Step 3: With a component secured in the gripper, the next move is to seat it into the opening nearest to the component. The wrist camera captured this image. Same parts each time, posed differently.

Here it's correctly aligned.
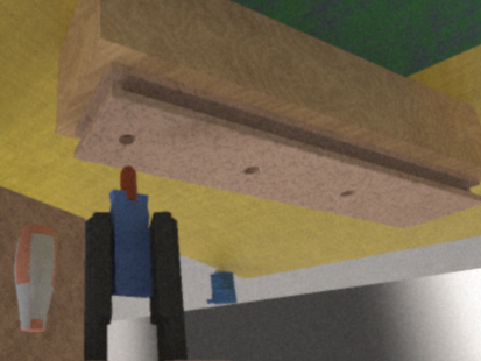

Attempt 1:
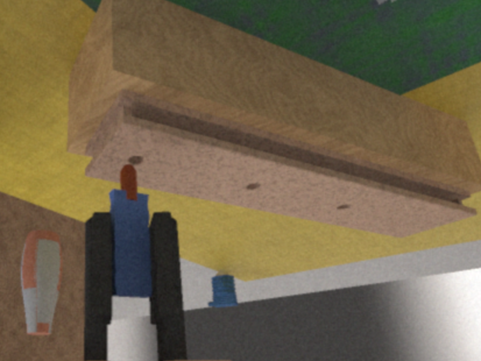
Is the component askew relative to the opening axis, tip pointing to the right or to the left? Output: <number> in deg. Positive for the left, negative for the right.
0
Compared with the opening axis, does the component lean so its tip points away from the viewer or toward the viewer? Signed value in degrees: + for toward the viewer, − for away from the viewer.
3
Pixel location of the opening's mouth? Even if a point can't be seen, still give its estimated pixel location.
(136, 160)

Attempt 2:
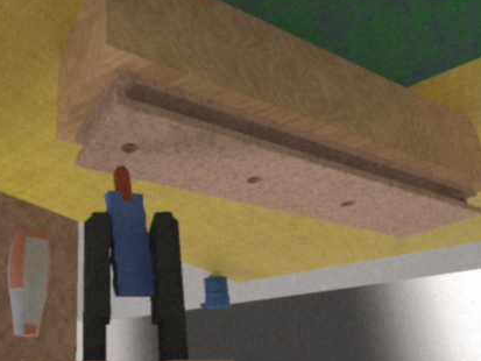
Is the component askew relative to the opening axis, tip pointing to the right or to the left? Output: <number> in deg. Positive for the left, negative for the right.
5
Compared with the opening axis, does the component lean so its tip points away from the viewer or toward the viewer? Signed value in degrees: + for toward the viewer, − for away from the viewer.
0
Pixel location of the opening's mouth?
(130, 148)

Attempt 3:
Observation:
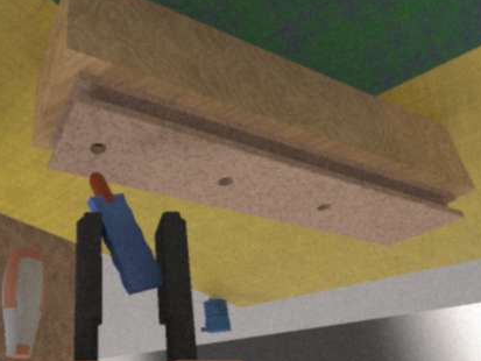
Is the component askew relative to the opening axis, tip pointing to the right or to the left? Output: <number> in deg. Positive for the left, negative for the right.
21
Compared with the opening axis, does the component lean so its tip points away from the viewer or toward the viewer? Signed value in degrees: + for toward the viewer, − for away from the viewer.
-1
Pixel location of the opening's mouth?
(98, 149)

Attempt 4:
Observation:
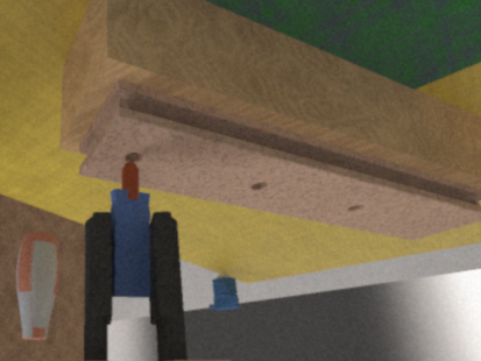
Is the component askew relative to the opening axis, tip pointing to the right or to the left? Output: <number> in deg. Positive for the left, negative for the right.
-2
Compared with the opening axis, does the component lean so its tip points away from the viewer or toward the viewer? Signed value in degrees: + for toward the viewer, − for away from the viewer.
8
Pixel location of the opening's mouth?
(133, 158)

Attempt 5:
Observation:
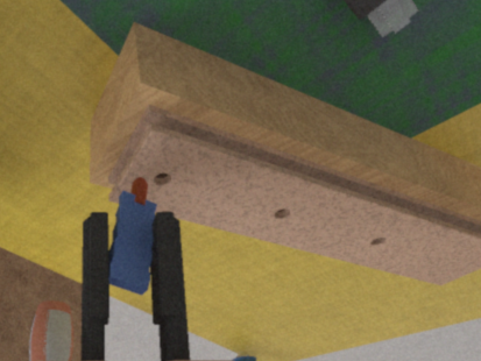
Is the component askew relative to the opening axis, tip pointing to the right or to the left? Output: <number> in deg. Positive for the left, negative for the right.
-8
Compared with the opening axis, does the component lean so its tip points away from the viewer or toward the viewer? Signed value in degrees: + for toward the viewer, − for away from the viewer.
-4
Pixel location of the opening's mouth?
(162, 179)

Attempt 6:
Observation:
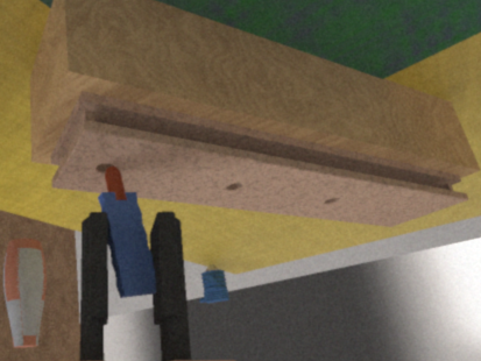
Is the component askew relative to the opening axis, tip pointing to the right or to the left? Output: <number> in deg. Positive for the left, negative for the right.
7
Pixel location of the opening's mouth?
(105, 168)
